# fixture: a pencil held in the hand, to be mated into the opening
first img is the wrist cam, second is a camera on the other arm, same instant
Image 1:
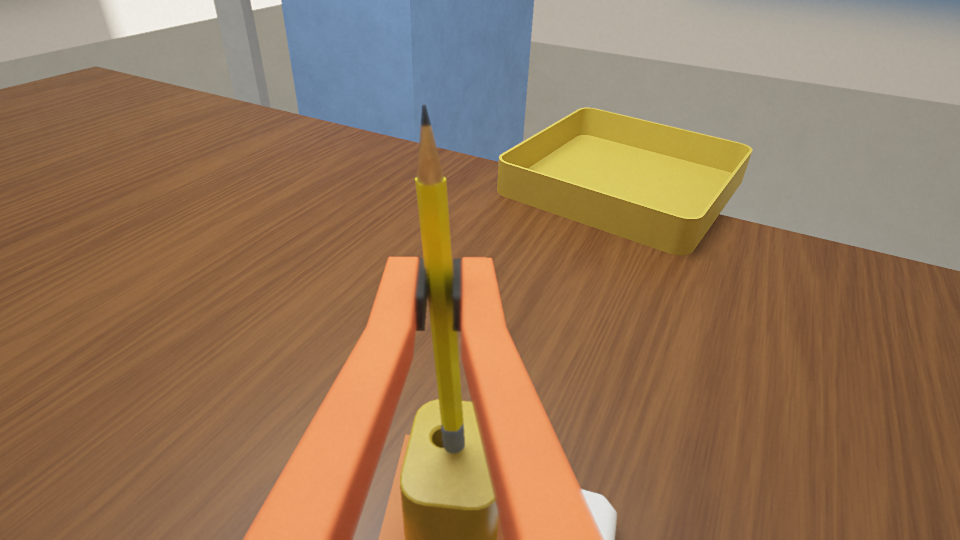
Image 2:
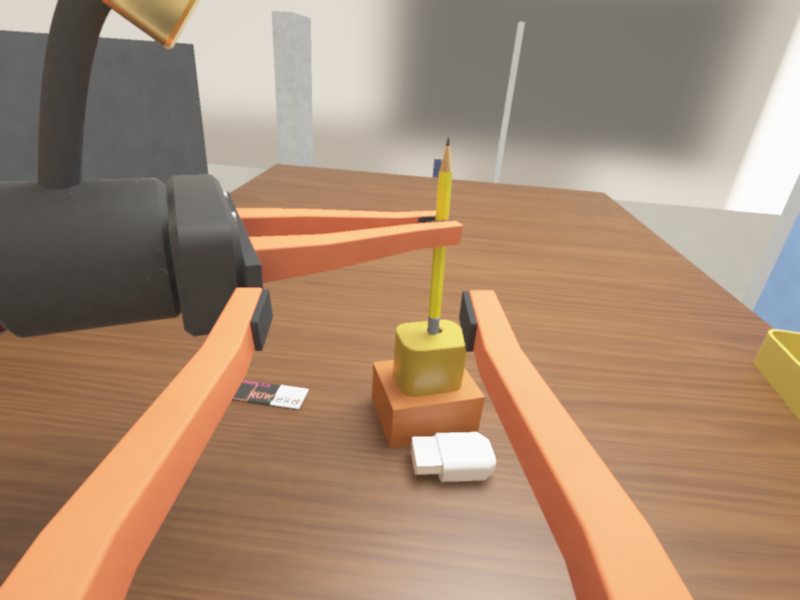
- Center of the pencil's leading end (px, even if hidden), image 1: (454, 446)
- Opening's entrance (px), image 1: (443, 436)
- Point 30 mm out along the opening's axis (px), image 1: (443, 375)
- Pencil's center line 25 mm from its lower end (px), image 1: (449, 396)
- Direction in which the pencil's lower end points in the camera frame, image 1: [0.03, 0.82, 0.58]
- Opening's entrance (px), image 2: (435, 329)
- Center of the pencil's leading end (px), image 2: (432, 333)
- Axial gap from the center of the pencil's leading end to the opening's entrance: 0.03 cm
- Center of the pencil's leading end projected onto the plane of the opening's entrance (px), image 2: (432, 333)
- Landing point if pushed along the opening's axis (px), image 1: (454, 446)
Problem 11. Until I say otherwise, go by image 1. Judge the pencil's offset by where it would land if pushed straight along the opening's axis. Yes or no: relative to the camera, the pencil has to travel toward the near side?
No
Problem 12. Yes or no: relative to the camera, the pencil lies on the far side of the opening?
No
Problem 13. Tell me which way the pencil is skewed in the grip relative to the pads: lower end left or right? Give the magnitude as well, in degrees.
4° right
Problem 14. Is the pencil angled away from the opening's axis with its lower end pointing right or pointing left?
Right
